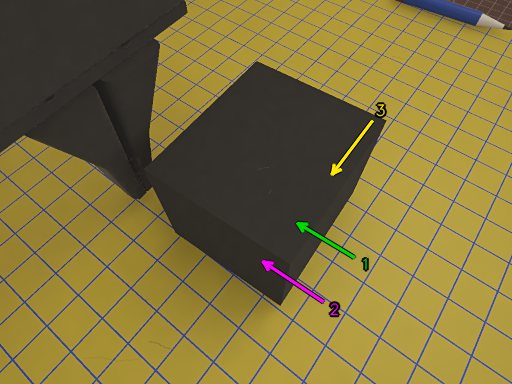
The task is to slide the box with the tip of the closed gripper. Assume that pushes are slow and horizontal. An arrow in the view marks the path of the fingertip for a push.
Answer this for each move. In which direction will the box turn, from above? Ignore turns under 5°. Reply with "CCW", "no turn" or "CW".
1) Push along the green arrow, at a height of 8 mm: no turn
